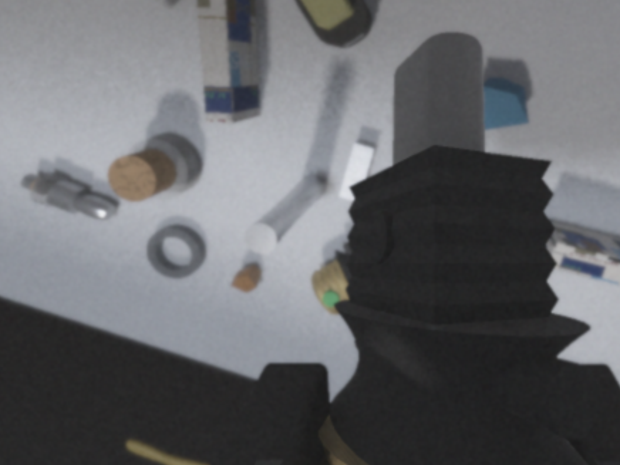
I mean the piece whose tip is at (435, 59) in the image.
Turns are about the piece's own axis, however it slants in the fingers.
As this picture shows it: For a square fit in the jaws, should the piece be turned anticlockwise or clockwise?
anticlockwise
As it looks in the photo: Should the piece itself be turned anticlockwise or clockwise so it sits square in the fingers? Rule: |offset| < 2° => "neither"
anticlockwise
